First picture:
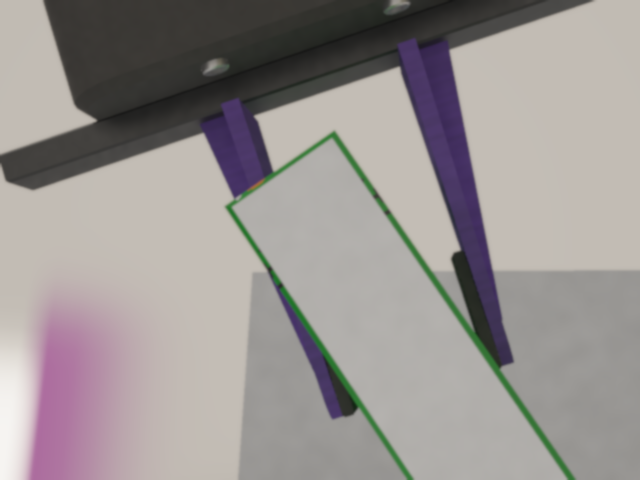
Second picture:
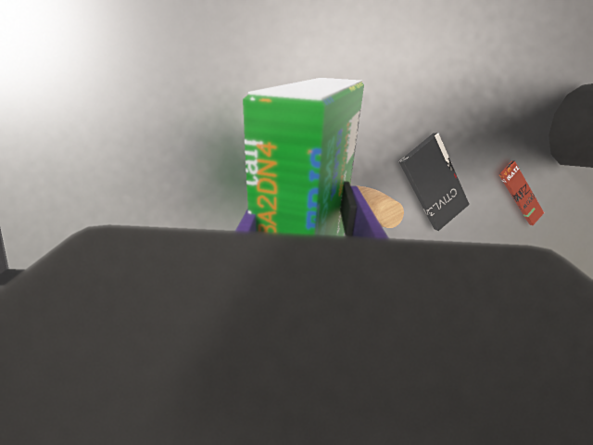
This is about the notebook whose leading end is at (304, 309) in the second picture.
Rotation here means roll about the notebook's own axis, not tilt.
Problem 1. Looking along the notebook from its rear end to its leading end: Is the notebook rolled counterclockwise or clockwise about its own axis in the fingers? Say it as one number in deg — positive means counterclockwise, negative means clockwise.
-16
